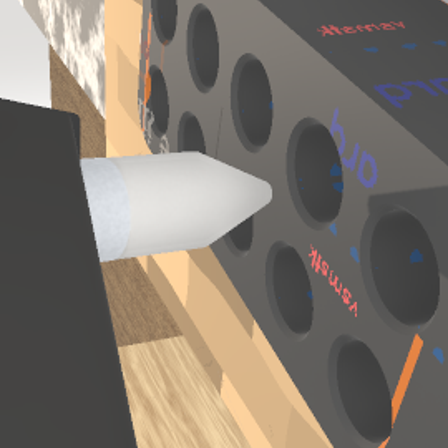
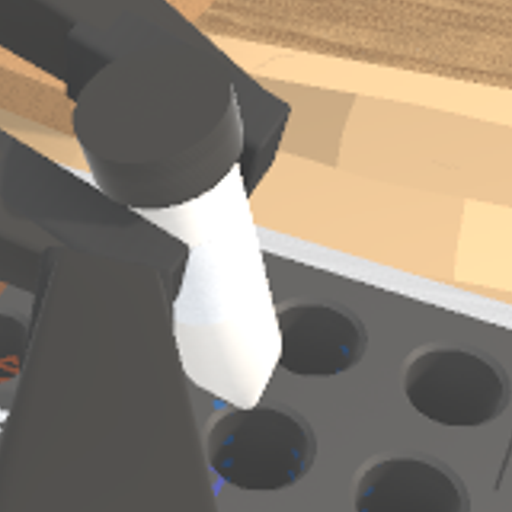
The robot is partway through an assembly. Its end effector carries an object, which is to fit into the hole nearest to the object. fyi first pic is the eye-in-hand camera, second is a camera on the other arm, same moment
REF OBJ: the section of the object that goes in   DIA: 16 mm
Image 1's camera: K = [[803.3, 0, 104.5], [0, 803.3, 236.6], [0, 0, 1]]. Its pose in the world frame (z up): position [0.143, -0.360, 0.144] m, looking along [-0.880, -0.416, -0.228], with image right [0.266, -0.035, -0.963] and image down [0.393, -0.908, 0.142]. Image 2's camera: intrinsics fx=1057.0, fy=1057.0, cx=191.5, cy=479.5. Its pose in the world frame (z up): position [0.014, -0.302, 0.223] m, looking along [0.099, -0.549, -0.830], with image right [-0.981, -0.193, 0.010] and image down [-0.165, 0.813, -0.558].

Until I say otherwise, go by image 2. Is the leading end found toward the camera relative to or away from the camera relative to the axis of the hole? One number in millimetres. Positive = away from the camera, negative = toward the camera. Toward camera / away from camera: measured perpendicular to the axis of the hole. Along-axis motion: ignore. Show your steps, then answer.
Image 2: leading end at (246, 398), hole at (258, 443)
Image 1: leading end at (264, 192), hole at (312, 174)
Let g be the gap along the axis, d the offset away from image 2's camera, and s the offset to the right in image 2
s ≈ -2.7 mm
In image 2 it looks 7.3 mm out along the axis: 0.59 g + 0.81 d + 0.01 s = 7.3
In image 1 it looks 8.4 mm out along the axis: 0.88 g + 0.14 d + 0.45 s = 8.4
Solving: g = 10.7 mm, d = 1.2 mm
Answer: 1.2

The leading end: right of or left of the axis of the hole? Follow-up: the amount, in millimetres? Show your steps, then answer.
Leading end at (246, 398), hole at (258, 443)
Gap along the axis ≈ 10.7 mm
Pushed straight in, it lands at (243, 436)
Its miss has a component of 15.5 px left
Scale that way ≈ 5.7 px/mm
Offset = 15.5 / 5.7 = 2.7 mm
Answer: 2.7 mm left

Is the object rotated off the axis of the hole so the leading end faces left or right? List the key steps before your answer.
Leading end at (246, 398)
50 mm back along its center line: (178, 186)
If it were straight, that would be at (267, 156)
The difference has a component of 85.1 px left
At about 7.82 px/mm, that's 85.1 / 7.82 = 10.9 mm
Its back end leans asin(10.9 / 50) = 13° that way, so its leading end points right
Answer: right

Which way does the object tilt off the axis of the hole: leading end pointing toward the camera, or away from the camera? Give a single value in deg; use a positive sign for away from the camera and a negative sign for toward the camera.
6

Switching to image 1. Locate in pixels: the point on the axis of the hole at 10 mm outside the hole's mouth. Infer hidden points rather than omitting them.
(261, 181)

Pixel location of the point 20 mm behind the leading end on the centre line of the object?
(167, 202)

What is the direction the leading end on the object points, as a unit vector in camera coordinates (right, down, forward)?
[0.88, -0.11, 0.46]

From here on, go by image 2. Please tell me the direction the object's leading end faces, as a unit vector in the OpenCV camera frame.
[0.22, 0.48, 0.85]

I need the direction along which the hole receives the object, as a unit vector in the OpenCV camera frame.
[-0.01, 0.56, 0.83]

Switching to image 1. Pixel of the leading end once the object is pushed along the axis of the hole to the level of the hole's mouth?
(320, 185)
